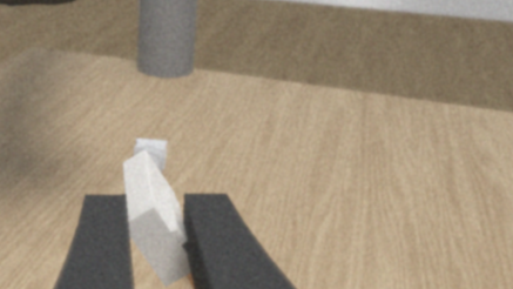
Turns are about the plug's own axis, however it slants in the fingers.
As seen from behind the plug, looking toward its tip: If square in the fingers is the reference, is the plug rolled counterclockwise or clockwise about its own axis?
Counterclockwise
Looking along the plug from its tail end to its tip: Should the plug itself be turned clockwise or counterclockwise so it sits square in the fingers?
Clockwise
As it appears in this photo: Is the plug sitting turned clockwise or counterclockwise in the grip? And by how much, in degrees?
Counterclockwise, 32°
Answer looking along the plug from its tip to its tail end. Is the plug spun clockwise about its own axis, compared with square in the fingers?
Yes
